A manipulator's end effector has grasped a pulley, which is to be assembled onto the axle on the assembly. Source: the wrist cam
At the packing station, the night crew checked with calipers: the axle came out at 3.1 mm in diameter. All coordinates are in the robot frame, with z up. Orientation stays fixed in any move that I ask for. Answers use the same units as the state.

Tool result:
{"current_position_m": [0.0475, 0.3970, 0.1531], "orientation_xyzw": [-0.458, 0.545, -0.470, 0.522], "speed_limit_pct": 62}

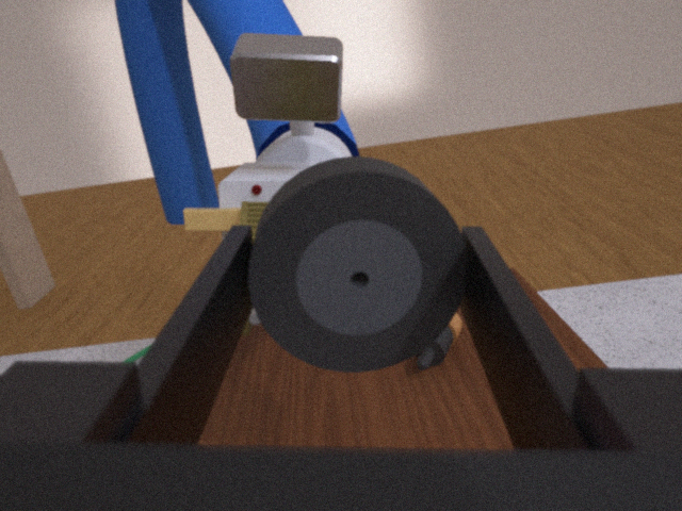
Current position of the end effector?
[0.0475, 0.3970, 0.1531]

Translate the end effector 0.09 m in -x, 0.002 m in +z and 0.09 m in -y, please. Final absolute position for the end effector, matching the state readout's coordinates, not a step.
[-0.0425, 0.3070, 0.1551]
